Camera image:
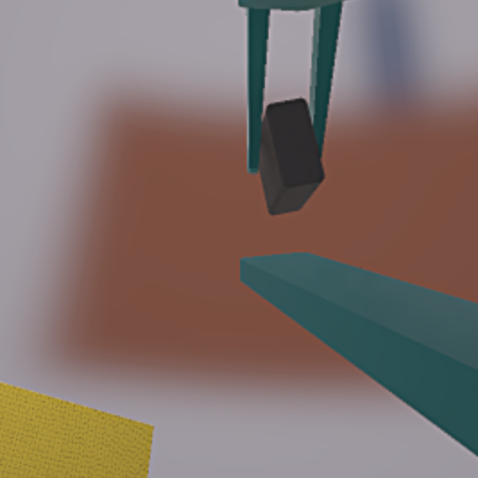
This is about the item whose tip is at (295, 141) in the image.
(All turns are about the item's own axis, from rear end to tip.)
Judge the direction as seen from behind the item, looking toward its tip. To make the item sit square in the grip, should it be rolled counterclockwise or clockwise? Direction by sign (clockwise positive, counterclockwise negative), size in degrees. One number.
-15.5
